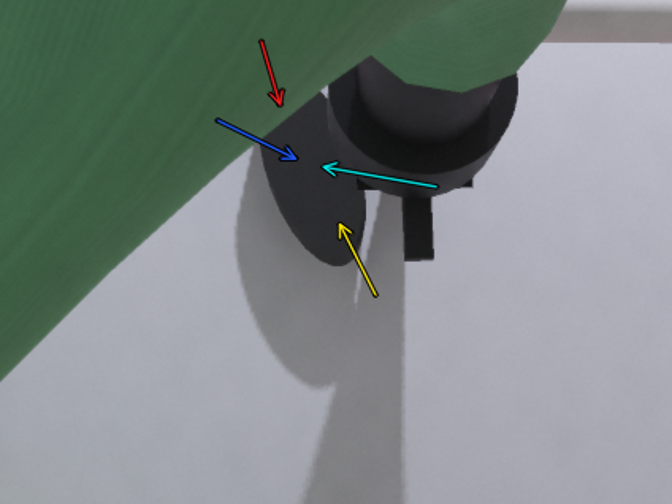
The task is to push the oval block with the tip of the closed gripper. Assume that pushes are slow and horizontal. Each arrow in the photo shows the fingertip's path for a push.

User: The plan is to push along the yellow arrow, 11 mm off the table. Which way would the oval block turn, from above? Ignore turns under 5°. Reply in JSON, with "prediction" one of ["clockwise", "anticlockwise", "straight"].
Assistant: {"prediction": "straight"}
